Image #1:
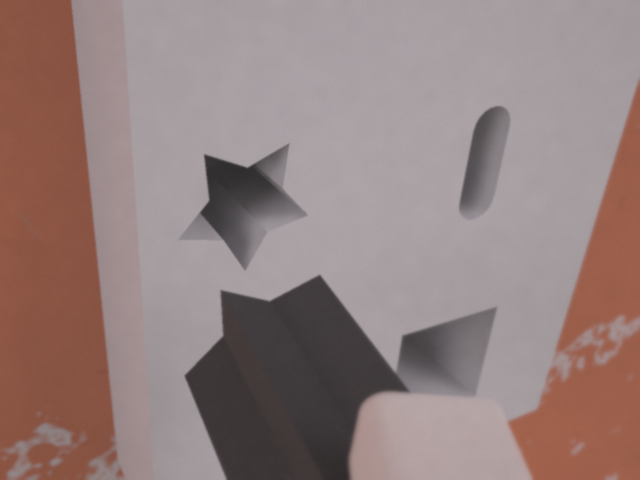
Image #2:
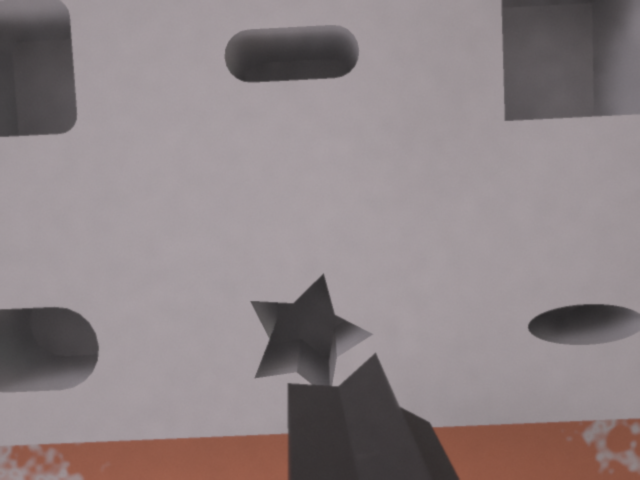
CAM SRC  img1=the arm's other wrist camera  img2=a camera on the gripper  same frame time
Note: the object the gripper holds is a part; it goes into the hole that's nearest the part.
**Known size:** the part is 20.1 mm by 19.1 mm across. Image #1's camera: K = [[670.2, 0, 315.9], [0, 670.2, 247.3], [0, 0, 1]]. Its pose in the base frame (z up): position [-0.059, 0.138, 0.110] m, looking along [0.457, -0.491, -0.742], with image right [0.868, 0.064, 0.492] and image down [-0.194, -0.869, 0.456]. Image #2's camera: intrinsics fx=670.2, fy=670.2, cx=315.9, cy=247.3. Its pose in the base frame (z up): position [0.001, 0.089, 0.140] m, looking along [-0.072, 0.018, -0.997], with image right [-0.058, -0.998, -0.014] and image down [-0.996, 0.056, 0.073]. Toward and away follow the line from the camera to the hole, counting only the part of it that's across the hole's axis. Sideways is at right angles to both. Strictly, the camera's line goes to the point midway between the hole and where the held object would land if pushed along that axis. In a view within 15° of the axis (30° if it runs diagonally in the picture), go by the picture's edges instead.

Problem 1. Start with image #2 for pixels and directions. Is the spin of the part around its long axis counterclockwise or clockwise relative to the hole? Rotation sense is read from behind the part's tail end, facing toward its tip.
Clockwise

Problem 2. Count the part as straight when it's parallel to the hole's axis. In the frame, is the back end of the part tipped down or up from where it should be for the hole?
down

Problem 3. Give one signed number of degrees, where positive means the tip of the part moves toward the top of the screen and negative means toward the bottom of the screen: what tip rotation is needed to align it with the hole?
-4

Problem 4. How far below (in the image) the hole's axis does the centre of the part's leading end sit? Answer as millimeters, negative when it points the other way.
7.1

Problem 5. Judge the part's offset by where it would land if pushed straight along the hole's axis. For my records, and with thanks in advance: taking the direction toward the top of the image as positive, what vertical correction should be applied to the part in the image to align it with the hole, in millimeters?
+7.1 mm

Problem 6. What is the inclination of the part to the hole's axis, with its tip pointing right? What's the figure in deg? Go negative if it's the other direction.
-3

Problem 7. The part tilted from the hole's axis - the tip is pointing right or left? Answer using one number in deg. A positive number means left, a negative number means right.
3

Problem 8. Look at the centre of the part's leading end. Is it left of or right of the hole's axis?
Right

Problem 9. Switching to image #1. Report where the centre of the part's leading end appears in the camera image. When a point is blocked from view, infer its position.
(262, 333)

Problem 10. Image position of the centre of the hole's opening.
(246, 206)

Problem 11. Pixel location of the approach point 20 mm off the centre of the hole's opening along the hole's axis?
(312, 271)

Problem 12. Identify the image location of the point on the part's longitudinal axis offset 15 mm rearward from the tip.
(311, 419)

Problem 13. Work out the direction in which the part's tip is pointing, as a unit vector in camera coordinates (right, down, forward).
[-0.42, -0.52, 0.75]

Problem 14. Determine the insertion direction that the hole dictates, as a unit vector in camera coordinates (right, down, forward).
[-0.49, -0.46, 0.74]

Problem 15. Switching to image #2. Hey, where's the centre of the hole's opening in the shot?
(306, 337)

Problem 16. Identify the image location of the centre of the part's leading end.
(351, 421)

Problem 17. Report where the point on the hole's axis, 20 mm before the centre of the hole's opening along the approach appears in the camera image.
(301, 367)

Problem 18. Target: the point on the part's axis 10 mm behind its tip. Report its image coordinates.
(359, 454)

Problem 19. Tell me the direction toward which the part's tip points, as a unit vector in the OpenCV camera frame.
[-0.05, -0.15, 0.99]

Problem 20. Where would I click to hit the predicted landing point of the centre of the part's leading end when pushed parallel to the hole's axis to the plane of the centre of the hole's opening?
(346, 379)

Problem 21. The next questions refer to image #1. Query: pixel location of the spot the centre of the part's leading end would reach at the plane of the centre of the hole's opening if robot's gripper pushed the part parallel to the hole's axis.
(199, 253)

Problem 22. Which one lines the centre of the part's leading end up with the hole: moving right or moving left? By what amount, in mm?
Right, 9.8 mm

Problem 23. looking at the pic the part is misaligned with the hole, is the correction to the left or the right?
to the right

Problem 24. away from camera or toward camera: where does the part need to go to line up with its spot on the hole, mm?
toward camera, 0.8 mm
